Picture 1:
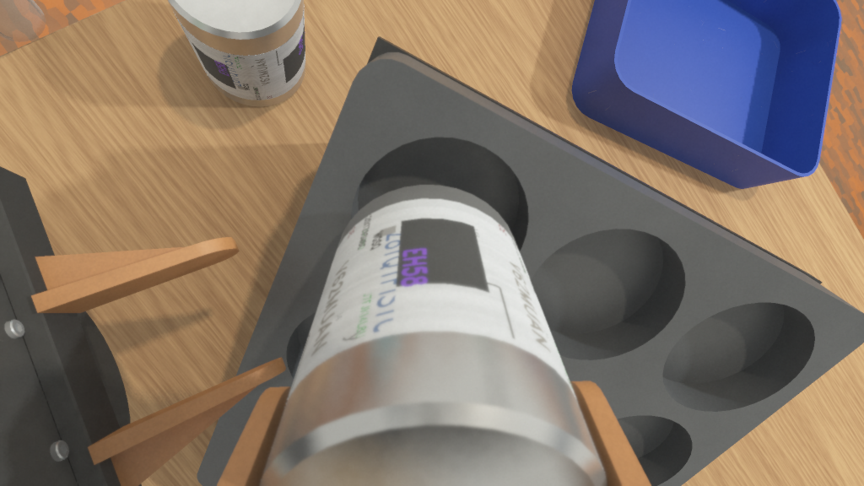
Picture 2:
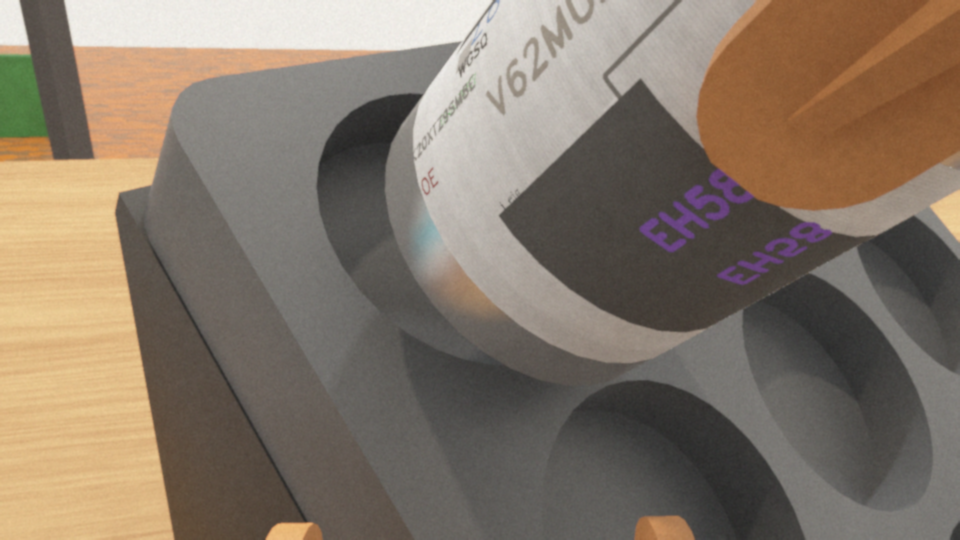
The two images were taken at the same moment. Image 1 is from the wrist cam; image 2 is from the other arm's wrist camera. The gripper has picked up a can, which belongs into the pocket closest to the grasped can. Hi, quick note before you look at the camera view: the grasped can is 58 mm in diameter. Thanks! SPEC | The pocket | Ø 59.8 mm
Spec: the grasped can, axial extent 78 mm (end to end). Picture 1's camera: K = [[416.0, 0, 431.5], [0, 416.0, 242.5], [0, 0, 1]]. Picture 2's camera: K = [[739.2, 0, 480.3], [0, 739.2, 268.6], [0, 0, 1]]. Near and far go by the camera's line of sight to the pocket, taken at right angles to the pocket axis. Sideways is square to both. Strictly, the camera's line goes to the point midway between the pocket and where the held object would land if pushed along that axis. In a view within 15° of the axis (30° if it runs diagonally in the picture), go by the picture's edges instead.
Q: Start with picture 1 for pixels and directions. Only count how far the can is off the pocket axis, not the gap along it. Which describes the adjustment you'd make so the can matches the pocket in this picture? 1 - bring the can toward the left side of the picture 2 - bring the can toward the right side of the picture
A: 2
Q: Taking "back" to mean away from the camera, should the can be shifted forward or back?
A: forward
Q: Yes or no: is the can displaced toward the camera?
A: No
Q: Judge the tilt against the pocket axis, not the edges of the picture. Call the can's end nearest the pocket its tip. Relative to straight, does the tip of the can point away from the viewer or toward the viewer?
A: toward
